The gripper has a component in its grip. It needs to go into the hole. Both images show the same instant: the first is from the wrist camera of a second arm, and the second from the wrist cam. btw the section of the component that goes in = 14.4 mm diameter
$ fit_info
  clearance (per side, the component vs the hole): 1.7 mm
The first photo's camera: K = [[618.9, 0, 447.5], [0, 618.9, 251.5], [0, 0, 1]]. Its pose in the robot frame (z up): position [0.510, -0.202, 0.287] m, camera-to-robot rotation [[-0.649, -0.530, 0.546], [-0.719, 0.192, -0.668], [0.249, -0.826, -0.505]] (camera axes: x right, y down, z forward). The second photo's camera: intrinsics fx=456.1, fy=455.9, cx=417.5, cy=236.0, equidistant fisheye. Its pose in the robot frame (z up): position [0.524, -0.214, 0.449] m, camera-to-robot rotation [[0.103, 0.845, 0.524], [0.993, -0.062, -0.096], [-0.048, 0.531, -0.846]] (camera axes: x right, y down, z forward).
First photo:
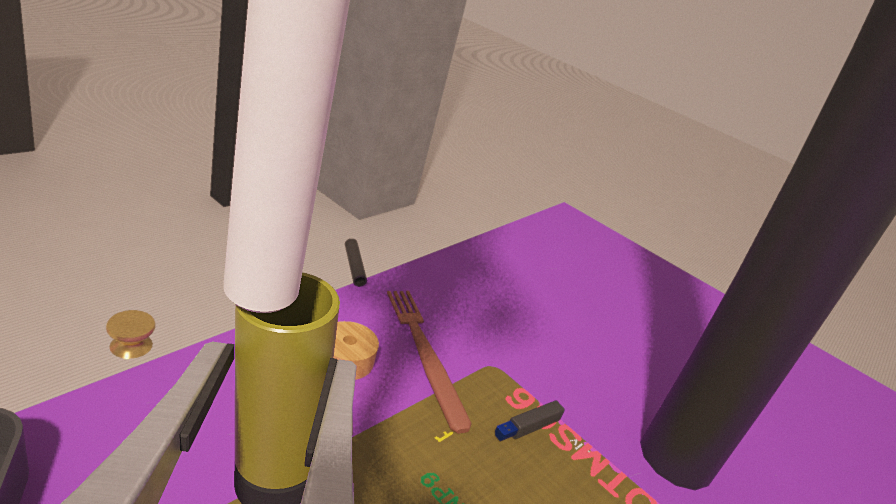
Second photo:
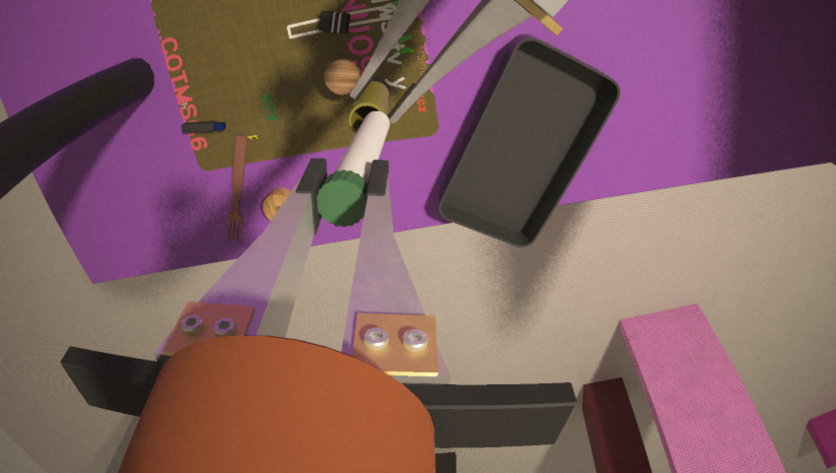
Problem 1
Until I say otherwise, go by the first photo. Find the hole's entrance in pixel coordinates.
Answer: [288, 298]
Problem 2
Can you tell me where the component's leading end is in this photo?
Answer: [261, 290]
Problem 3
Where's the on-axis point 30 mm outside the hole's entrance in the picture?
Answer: [297, 166]
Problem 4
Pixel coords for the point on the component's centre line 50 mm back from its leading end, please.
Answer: [294, 44]
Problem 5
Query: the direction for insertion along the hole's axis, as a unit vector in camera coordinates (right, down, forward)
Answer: [-0.18, 0.84, 0.52]
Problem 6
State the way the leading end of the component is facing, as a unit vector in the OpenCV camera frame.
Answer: [-0.26, 0.80, 0.54]
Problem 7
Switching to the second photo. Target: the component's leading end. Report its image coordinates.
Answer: [376, 123]
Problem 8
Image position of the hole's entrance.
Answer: [366, 120]
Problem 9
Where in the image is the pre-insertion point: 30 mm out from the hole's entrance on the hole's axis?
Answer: [361, 141]
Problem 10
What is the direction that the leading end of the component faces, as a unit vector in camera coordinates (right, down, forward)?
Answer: [0.03, -0.49, 0.87]
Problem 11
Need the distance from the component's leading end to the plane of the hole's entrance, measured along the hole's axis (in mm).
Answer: 3.2 mm
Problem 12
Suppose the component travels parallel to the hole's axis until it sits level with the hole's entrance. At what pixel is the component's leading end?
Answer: [377, 121]
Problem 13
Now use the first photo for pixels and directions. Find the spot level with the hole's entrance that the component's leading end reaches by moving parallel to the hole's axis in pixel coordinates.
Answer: [260, 303]
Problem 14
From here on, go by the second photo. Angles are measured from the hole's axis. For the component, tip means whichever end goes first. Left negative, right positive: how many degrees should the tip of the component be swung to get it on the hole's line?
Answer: -3.7°
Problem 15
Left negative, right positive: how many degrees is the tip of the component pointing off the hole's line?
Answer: 3.7°
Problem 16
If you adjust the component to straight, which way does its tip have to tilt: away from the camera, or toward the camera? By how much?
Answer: Toward the camera, 4.0 degrees
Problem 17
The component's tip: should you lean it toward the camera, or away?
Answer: toward
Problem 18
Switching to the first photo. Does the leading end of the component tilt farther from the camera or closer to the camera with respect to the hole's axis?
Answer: Farther
